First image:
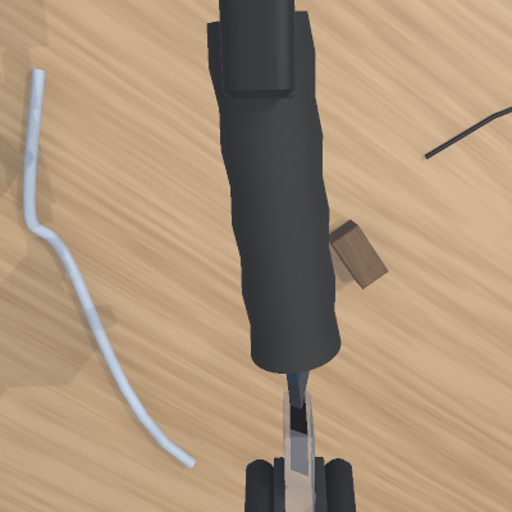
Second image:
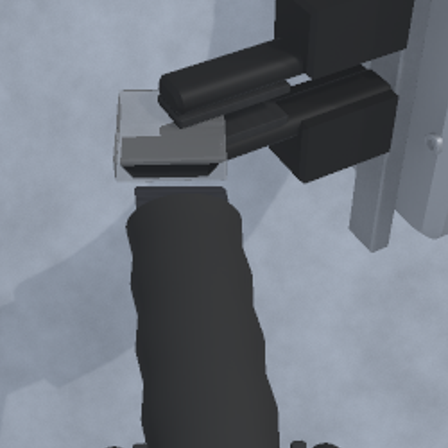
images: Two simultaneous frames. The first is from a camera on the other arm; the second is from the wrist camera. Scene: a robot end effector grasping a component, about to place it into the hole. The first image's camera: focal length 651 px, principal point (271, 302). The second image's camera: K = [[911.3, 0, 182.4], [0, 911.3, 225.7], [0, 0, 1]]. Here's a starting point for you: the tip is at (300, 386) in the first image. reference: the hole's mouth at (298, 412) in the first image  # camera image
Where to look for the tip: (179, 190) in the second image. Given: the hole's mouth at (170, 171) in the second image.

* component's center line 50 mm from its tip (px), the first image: (269, 121)
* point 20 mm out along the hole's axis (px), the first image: (296, 316)
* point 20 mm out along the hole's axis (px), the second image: (169, 246)
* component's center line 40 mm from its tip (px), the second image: (204, 377)
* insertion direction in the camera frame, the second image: [0.00, -0.69, 0.72]
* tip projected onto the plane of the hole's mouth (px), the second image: (179, 168)
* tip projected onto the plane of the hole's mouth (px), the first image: (301, 416)

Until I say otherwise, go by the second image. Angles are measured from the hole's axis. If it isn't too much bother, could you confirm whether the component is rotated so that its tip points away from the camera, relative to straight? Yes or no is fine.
No

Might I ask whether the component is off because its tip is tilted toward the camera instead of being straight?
Yes

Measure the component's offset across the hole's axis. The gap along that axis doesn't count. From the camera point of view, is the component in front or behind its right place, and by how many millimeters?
In front, 1 mm

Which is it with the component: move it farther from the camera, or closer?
Move it farther from the camera, 1 mm.

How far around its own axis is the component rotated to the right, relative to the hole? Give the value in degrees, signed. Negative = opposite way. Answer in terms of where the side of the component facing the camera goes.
8

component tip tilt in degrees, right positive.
-6

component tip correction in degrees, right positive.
6

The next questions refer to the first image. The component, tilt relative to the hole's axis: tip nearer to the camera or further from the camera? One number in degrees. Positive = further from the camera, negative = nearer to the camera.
6

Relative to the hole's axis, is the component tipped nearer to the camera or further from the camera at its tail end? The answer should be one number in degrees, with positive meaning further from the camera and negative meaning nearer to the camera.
-6
